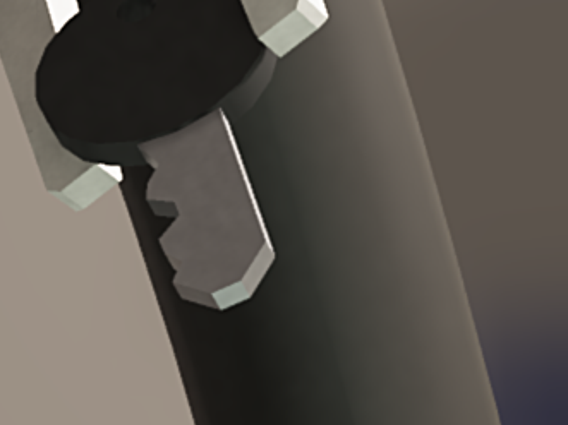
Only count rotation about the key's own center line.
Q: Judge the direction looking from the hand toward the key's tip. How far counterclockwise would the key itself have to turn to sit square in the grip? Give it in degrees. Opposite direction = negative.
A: -18

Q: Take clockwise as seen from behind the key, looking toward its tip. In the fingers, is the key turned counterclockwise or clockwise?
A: counterclockwise

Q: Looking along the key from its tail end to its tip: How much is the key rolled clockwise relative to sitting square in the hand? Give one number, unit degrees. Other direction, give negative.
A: -18
